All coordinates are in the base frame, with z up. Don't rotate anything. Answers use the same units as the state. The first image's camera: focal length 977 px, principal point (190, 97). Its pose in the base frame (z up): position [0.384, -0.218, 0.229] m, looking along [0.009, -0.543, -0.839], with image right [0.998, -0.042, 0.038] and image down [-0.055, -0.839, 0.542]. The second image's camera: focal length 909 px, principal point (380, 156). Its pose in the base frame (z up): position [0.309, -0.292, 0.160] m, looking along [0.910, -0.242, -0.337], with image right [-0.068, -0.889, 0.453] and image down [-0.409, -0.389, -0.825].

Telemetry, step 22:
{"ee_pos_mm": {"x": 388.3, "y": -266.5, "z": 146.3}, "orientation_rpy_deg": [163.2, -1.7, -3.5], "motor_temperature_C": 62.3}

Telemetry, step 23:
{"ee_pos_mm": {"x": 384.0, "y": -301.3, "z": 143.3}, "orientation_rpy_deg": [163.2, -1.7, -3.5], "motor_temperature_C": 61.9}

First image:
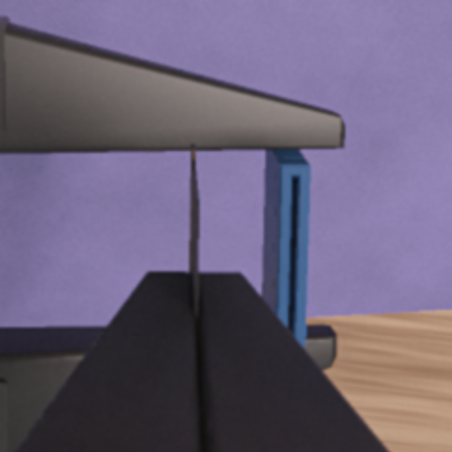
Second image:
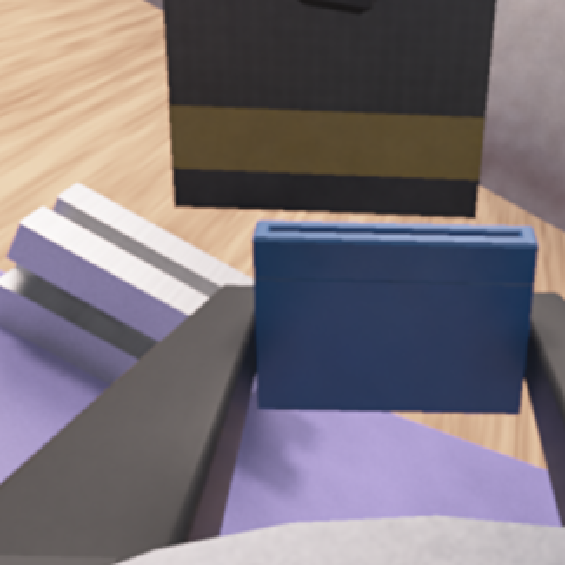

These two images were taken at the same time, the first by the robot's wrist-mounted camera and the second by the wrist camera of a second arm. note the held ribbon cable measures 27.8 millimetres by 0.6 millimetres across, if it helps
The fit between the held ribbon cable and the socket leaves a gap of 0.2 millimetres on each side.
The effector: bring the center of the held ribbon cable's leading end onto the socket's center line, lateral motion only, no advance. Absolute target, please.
{"x": 399.3, "y": -308.6, "z": 146.8}
